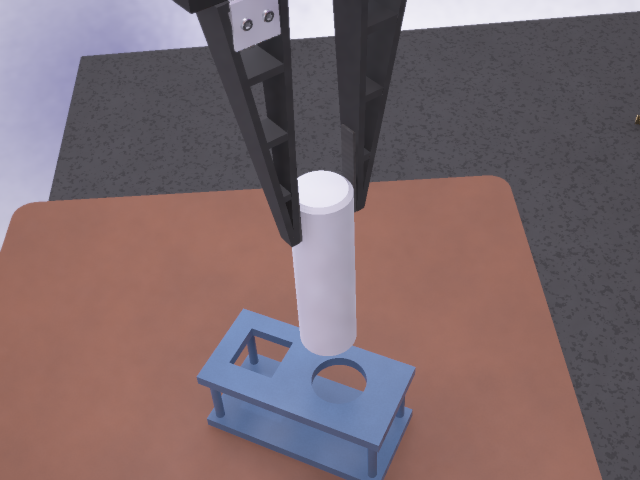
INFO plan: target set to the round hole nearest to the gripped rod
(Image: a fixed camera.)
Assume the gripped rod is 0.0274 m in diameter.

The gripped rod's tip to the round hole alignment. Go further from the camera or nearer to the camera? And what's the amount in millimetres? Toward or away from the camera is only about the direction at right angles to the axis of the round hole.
6.0 mm nearer
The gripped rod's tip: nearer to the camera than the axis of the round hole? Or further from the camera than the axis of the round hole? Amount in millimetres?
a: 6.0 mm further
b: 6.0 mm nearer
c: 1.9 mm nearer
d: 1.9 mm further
a
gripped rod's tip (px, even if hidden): [328, 336]
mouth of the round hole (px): [339, 380]
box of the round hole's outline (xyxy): [311, 357, 366, 403]
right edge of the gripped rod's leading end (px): [352, 335]
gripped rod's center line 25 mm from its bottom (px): [326, 302]
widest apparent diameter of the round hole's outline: 56 px
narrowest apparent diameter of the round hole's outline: 46 px
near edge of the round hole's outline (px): [340, 403]
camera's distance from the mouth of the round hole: 42.4 cm
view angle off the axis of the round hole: 36 degrees
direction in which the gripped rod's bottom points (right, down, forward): [0.04, 0.72, 0.69]
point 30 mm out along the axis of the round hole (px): [337, 343]
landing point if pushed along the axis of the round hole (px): [330, 370]
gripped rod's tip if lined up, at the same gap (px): [337, 345]
